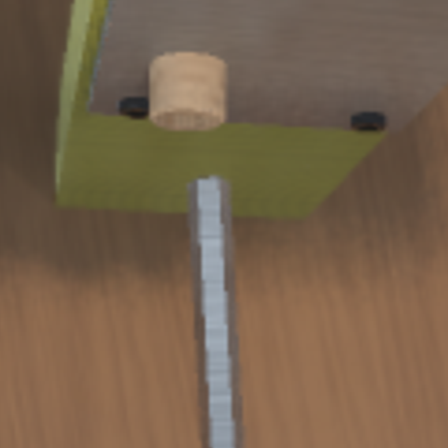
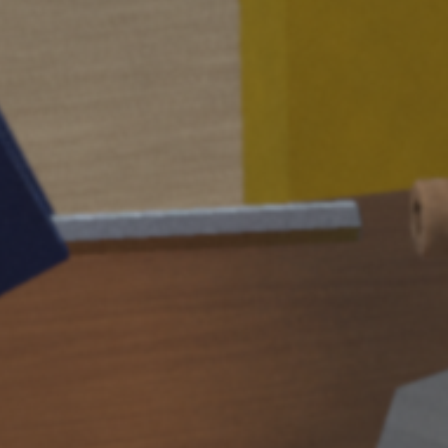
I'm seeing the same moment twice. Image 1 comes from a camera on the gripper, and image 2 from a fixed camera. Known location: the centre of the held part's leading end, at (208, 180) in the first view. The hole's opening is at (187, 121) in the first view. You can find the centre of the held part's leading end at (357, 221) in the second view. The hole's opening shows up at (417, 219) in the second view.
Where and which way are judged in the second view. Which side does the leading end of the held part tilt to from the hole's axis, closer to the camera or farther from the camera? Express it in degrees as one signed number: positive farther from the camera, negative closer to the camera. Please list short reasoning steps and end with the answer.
If it were straight, the held part would be seen about 80° from end-on
It's seen about 76° from end-on
Its tail end leans 80 - 76 = 4° closer to the camera, so its leading end points farther from the camera
Answer: 4
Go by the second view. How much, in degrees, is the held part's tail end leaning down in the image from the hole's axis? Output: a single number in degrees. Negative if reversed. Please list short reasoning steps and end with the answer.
Leading end at (357, 221)
20 mm back along its center line: (169, 230)
If it were straight, that would be at (167, 230)
The difference has a component of 0.5 px down in the image
At about 9.56 px/mm, that's 0.5 / 9.56 = 0.1 mm
Its tail end leans asin(0.1 / 20) = 0° that way
Answer: 0
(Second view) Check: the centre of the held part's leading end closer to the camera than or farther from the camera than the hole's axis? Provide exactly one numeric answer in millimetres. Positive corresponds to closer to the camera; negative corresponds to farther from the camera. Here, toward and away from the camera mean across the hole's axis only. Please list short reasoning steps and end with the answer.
The second view: leading end at (357, 221), hole at (417, 219)
The first view: leading end at (208, 180), hole at (187, 121)
Let g be the gap along the axis, d the offset away from the second view's camera, and s the offset downward in the second view
s ≈ -0.2 mm
In the second view it looks 6.2 mm out along the axis: 0.98 g + 0.19 d = 6.2
In the first view it looks 2.4 mm across the axis (right is positive): -0.97 d + 0.25 s = 2.4
Solving: g = 6.8 mm, d = -2.5 mm
Answer: 2.5
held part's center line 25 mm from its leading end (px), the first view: (221, 417)
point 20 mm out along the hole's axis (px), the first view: (183, 305)
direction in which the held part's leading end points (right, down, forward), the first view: [-0.07, -0.95, 0.31]
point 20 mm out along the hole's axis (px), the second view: (229, 228)
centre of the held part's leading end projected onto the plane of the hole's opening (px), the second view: (422, 218)
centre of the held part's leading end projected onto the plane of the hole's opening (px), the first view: (209, 119)
